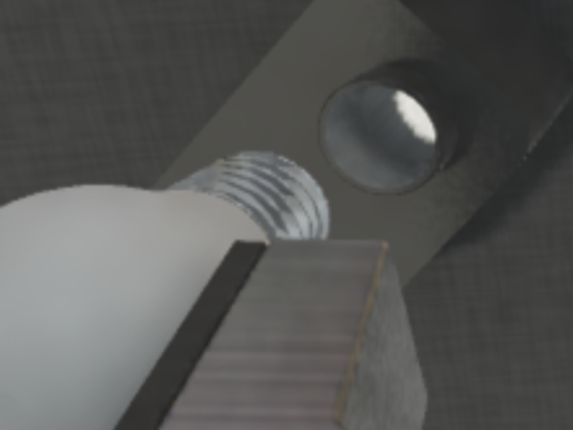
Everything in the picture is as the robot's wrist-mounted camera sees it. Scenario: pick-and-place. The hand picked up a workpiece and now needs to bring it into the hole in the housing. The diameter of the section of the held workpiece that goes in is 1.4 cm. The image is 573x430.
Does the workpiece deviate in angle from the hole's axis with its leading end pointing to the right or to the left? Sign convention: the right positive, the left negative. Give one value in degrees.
0.0
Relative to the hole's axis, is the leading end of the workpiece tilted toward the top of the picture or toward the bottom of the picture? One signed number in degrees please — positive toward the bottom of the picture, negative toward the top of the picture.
0.0
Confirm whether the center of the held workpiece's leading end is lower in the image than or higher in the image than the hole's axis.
higher
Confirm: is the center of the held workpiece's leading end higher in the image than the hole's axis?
yes
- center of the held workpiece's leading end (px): (266, 210)
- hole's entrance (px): (380, 138)
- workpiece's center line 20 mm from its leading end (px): (163, 287)
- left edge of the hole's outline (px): (325, 139)
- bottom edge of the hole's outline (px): (387, 188)
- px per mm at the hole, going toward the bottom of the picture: 6.9
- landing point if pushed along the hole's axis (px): (388, 118)
